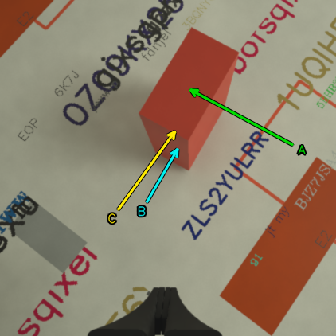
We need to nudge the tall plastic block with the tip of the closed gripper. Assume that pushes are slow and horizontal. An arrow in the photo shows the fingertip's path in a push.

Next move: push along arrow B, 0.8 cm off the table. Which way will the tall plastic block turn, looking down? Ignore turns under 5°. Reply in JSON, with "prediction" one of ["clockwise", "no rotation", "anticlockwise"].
{"prediction": "no rotation"}
